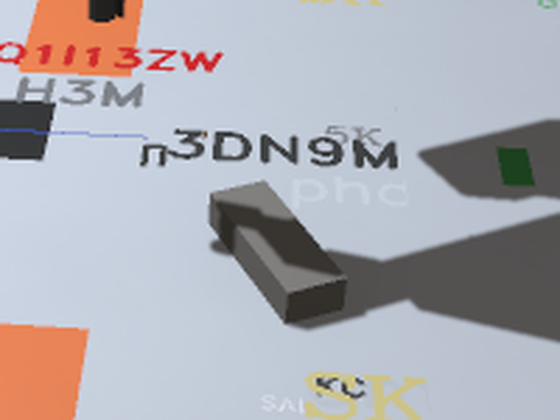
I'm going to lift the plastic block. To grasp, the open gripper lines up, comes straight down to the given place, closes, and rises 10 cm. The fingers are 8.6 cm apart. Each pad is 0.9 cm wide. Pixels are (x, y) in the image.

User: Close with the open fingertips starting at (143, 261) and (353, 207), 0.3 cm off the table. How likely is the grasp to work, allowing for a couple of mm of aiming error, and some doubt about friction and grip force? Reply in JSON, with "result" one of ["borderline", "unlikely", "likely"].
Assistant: {"result": "likely"}
